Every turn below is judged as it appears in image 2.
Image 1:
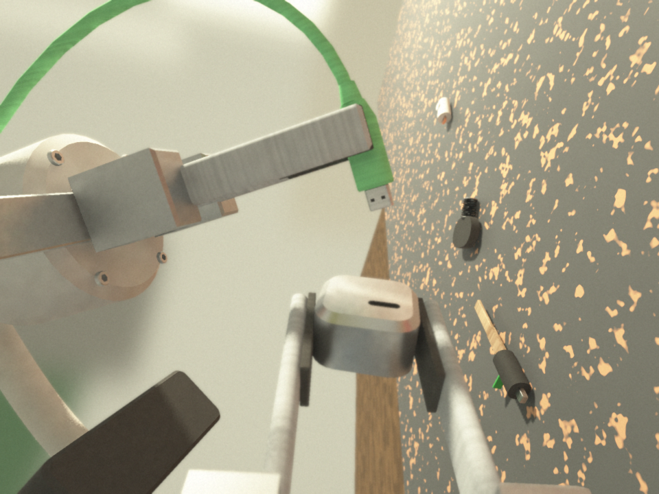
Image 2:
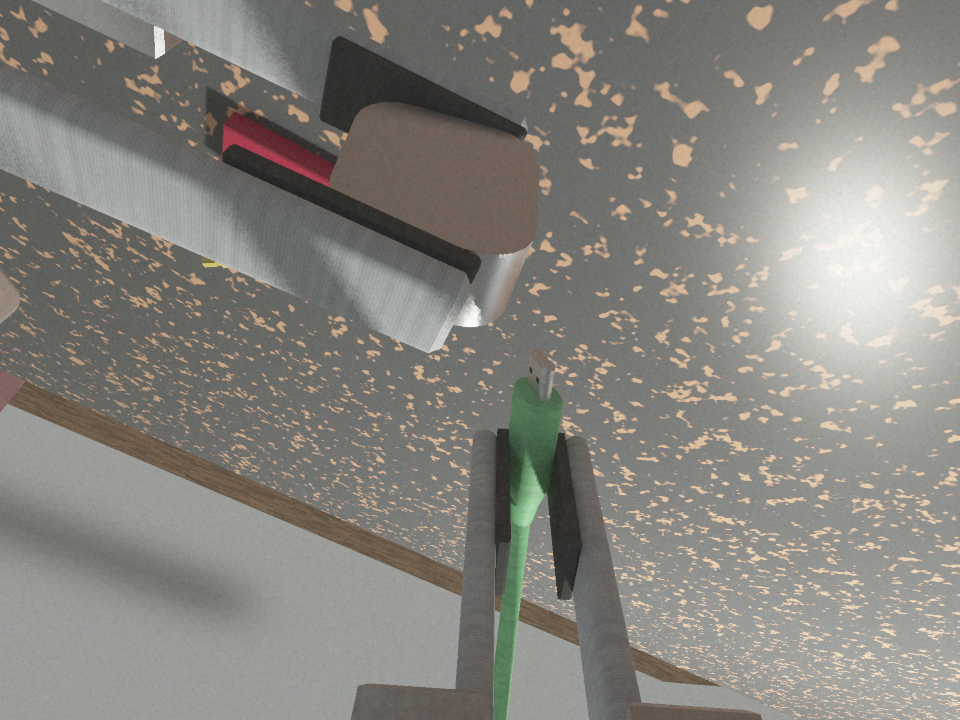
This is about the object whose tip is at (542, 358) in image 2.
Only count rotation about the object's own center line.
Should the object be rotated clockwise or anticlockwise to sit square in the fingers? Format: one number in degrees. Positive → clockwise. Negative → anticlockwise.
18

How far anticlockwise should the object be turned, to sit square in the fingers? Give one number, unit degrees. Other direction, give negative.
-18
